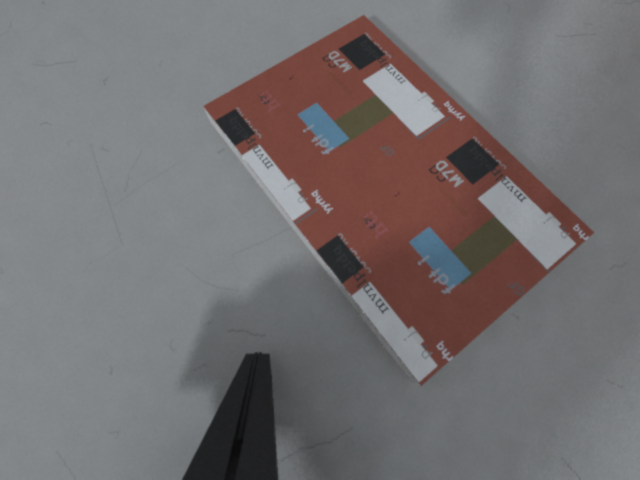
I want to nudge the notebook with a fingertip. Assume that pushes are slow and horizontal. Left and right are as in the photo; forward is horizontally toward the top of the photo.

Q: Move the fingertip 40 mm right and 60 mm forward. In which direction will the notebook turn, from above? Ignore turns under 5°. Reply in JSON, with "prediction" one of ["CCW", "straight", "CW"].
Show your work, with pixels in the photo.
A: The push goes from (259, 361) to (363, 208).
In the photo, it goes mostly up.
The center of mass is at (384, 172).
The push's line passes through the center of mass.
Pushing up, through the center of mass, slides it with almost no turn.
Answer: {"prediction": "straight"}
